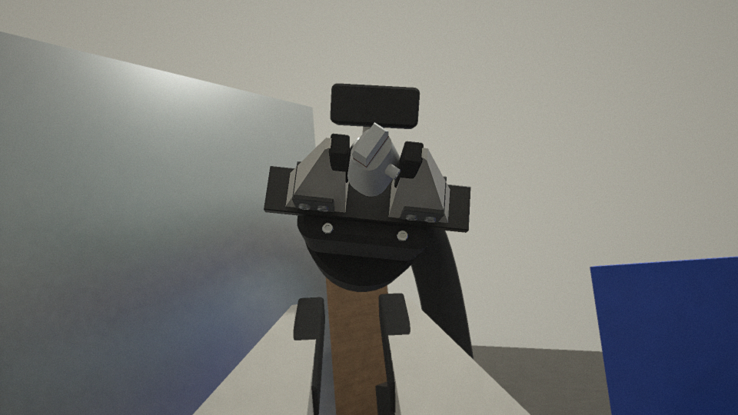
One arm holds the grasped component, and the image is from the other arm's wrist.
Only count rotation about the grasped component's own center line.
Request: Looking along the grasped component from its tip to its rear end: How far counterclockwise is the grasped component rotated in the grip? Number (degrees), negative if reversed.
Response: -29.4

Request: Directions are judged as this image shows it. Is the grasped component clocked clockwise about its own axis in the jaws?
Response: yes

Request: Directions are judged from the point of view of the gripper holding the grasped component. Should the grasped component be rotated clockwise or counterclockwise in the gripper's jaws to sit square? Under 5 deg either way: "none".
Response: clockwise

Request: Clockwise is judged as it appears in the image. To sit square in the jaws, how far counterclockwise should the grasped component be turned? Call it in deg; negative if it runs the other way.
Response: 29.4
